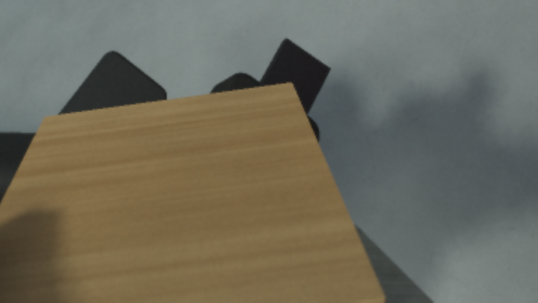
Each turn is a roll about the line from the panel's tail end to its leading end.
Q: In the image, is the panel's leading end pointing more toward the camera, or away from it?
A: Away
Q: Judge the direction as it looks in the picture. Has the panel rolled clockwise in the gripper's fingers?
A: No
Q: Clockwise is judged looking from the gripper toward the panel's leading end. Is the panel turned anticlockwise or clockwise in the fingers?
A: Anticlockwise
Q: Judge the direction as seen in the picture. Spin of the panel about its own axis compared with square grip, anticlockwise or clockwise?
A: Anticlockwise
